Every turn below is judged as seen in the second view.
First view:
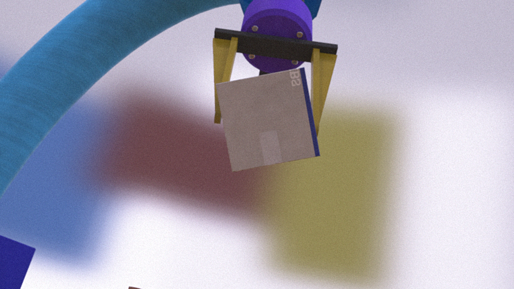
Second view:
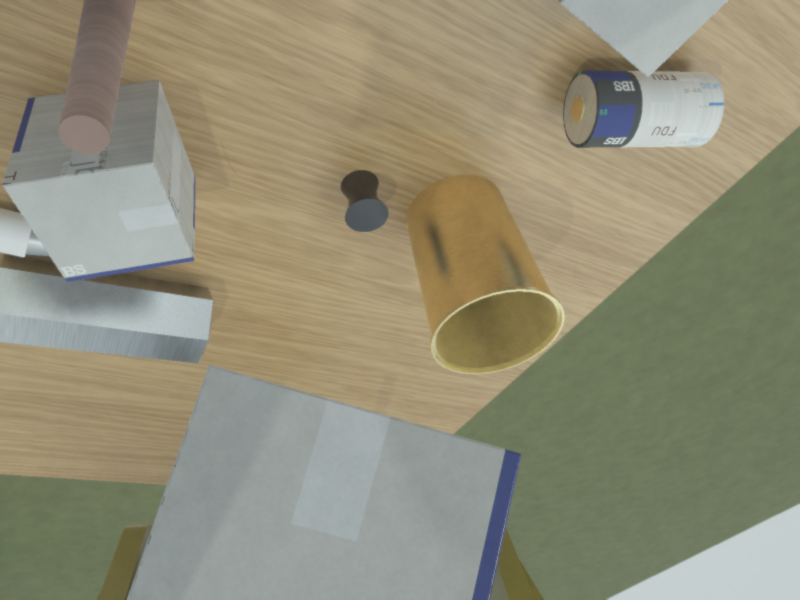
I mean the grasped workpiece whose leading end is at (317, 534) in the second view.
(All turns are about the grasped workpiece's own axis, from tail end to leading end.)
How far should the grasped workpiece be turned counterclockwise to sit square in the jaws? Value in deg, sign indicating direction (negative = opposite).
18

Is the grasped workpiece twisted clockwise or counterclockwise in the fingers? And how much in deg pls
18° clockwise
